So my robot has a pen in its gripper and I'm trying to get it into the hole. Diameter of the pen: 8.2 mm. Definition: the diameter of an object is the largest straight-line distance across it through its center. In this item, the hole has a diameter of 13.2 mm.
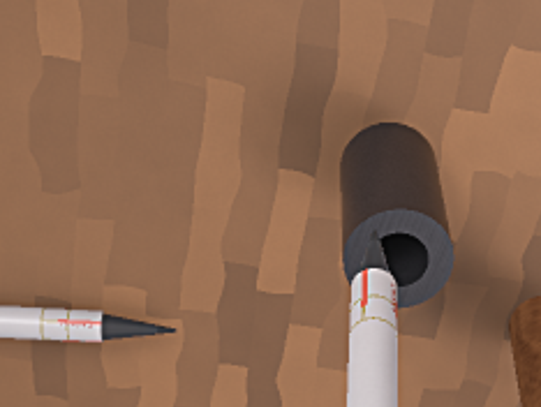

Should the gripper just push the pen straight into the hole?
No. Tilt the pen's rear end 3 degrees to the right and 4 degrees nearer to the camera, pivoting on its leading end. Move the pen 4.2 mm to the right and 15.4 mm further from the camera. Then slide it straight in.
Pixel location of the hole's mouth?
[398, 260]
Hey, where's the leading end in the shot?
[374, 231]
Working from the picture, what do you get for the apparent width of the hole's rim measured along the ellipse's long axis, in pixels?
61 px
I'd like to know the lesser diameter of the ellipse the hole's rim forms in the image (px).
54 px
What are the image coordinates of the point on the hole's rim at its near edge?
[395, 232]
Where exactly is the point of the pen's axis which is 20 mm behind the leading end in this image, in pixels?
[373, 290]
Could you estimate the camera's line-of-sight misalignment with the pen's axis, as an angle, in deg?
32 degrees
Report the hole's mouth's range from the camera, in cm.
24.5 cm
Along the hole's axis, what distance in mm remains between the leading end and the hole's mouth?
15.3 mm
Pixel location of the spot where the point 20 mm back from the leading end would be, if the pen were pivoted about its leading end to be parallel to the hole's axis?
[378, 283]
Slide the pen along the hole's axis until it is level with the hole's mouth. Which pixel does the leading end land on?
[371, 196]
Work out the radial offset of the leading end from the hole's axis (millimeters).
16.0 mm
